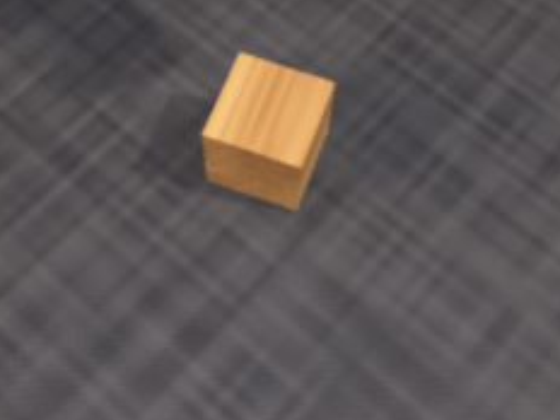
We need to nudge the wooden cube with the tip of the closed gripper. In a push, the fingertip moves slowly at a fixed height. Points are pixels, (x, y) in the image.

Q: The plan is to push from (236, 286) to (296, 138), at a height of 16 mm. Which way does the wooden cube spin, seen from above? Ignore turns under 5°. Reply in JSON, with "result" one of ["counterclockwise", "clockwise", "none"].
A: {"result": "counterclockwise"}
